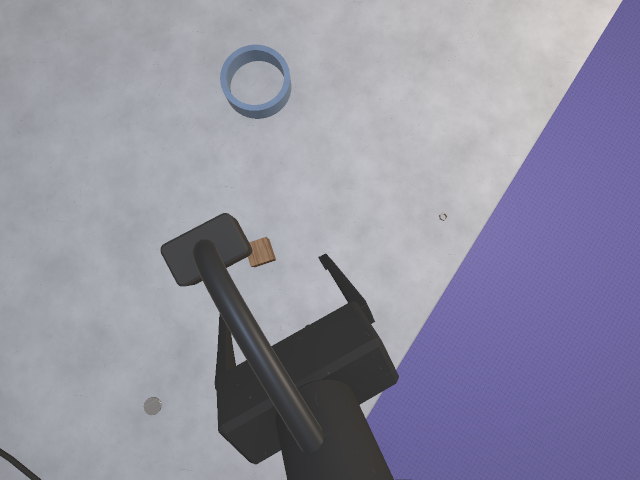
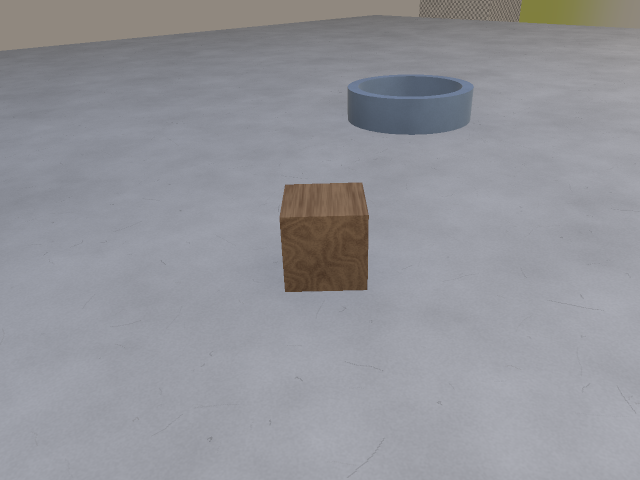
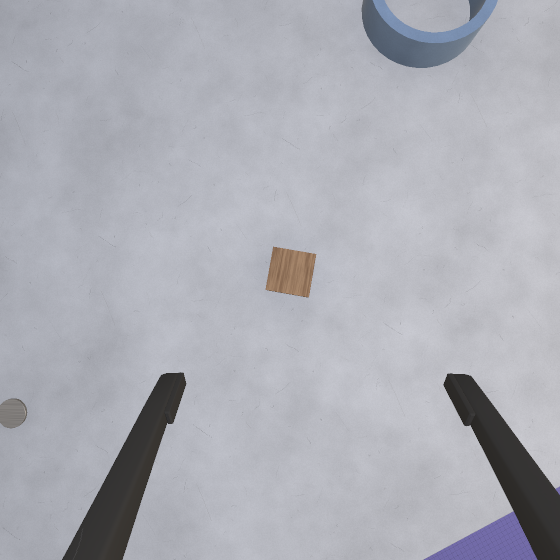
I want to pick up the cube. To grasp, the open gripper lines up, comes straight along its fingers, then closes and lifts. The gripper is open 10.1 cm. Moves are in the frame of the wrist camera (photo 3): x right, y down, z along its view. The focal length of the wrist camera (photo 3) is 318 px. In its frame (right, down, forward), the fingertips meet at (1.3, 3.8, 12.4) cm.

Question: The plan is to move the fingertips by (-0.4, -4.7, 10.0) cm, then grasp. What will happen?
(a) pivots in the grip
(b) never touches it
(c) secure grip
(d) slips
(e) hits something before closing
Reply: c
